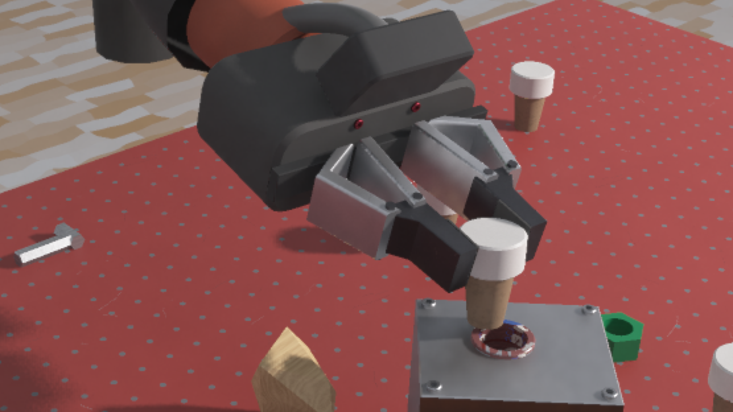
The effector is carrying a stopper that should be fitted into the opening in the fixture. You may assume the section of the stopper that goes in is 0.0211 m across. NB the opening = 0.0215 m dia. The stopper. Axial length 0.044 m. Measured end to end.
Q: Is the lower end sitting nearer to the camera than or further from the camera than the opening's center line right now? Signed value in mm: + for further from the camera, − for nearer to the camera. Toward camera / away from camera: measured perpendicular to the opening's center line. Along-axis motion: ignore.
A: +9

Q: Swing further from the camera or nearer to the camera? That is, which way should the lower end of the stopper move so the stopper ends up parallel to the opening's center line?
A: further

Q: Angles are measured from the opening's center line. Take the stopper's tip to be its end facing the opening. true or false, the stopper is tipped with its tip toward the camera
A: true
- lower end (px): (485, 320)
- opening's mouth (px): (503, 336)
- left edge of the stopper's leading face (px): (467, 318)
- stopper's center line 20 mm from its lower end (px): (488, 281)
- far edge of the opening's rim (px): (504, 323)
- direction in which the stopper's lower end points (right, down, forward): [-0.02, 0.87, 0.49]
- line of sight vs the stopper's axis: 59 degrees
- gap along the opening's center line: 1 mm
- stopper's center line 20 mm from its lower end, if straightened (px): (489, 282)
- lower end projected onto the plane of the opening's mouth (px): (484, 323)
